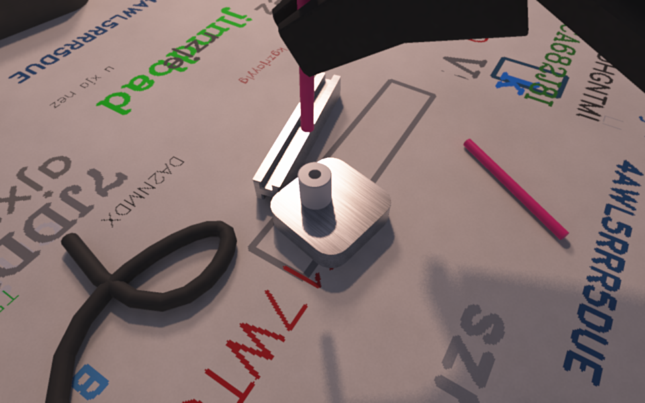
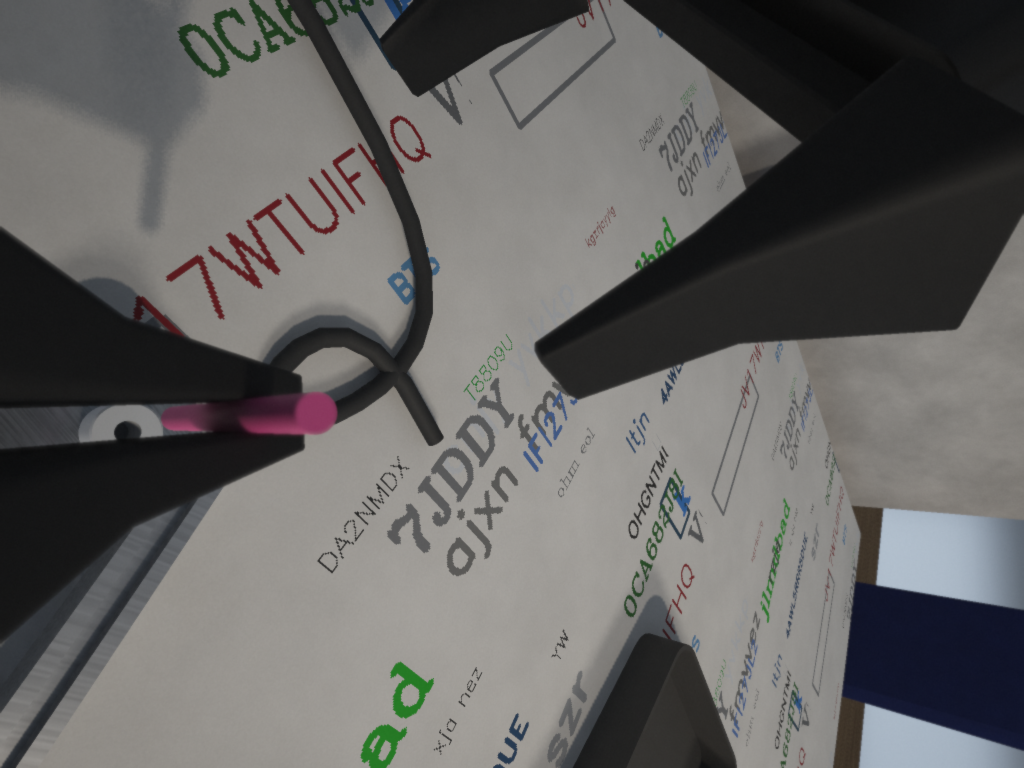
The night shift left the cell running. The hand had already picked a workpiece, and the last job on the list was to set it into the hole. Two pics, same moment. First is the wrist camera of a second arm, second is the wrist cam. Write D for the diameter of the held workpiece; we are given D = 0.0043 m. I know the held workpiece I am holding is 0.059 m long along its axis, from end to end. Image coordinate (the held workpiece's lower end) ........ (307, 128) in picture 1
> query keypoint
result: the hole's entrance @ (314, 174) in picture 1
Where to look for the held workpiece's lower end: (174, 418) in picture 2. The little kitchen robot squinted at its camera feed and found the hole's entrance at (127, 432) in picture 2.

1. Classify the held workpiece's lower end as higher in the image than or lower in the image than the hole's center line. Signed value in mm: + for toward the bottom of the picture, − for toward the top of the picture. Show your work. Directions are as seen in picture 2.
Leading end at (174, 418), hole at (127, 432)
Gap along the axis ≈ 25.8 mm
Pushed straight in, it lands at (140, 420)
Its miss has a component of 11.8 px toward the top of the picture
Scale that way ≈ 4.73 px/mm
Offset = 11.8 / 4.73 = 2.5 mm
=> -2.5

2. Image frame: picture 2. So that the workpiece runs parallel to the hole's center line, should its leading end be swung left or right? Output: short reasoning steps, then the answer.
Leading end at (174, 418)
50 mm back along its center line: (282, 414)
If it were straight, that would be at (298, 411)
The difference has a component of 15.6 px left
At about 8.68 px/mm, that's 15.6 / 8.68 = 1.8 mm
Its tail end leans asin(1.8 / 50) = 2° that way, so its leading end points right
=> Left

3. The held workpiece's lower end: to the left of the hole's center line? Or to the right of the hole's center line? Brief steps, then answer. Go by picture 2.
Leading end at (174, 418), hole at (127, 432)
Gap along the axis ≈ 25.8 mm
Pushed straight in, it lands at (140, 420)
Its miss has a component of 11.9 px right
Scale that way ≈ 5.67 px/mm
Offset = 11.9 / 5.67 = 2.1 mm
=> Right
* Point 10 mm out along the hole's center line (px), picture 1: (314, 155)
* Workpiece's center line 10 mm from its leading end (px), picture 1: (307, 103)
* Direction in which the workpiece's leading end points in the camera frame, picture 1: [-0.02, 0.62, 0.79]
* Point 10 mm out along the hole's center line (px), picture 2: (139, 432)
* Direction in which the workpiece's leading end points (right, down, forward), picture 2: [-0.70, 0.06, 0.71]
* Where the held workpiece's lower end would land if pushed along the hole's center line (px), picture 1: (310, 180)

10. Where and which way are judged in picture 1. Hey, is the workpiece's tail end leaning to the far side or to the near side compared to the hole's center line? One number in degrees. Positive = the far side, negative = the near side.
1

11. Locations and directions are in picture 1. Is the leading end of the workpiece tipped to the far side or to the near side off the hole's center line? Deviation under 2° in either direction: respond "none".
none
